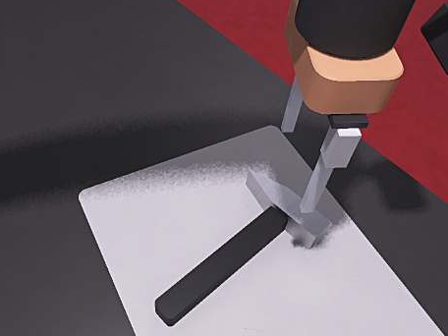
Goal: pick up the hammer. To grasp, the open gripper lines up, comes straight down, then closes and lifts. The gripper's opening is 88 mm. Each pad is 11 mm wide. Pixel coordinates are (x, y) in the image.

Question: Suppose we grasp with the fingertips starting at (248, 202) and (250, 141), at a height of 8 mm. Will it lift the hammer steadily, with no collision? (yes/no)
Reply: no
